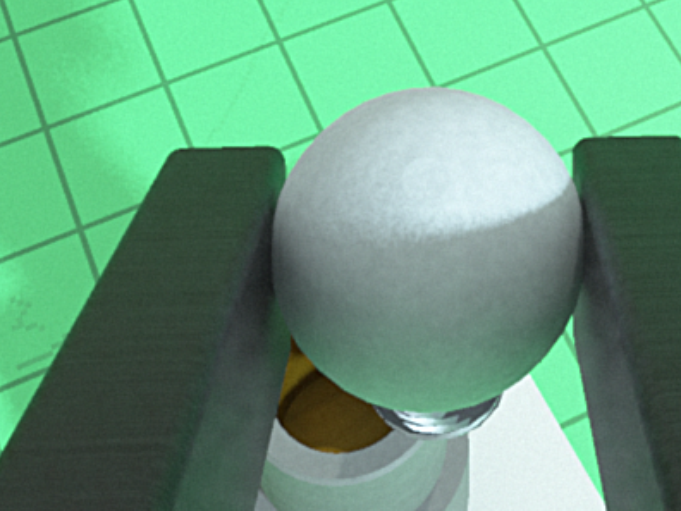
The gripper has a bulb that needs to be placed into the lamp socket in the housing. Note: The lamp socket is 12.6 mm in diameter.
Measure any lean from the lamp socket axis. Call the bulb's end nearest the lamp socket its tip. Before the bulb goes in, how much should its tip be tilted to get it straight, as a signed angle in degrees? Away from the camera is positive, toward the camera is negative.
-5.1°

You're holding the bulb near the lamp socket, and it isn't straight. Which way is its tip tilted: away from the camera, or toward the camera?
away

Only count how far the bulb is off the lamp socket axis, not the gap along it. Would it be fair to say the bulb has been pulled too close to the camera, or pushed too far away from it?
pulled

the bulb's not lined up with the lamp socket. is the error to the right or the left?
to the right

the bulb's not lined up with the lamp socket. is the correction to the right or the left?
to the left
